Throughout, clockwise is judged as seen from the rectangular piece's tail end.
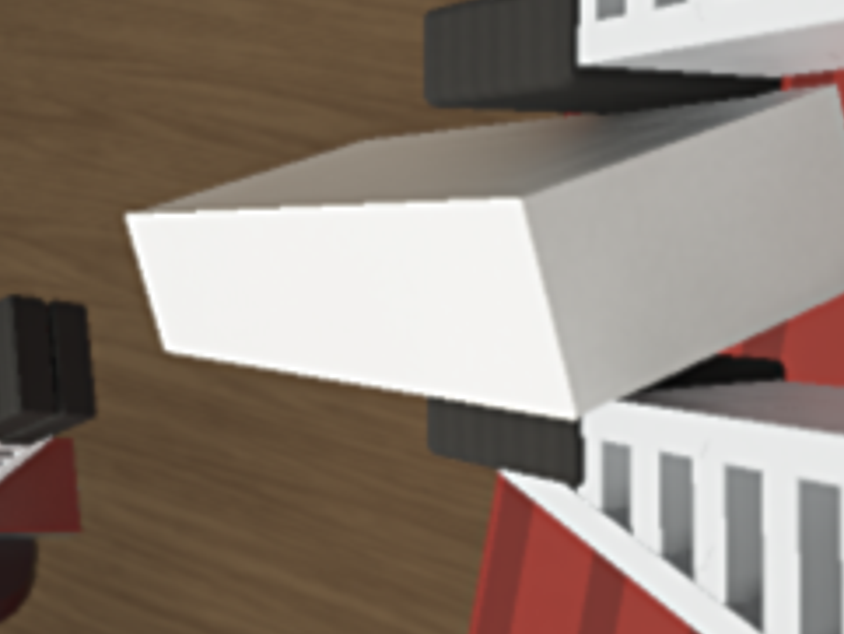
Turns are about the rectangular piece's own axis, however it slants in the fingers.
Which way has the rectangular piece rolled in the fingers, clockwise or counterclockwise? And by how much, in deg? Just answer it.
Counterclockwise, 17 degrees
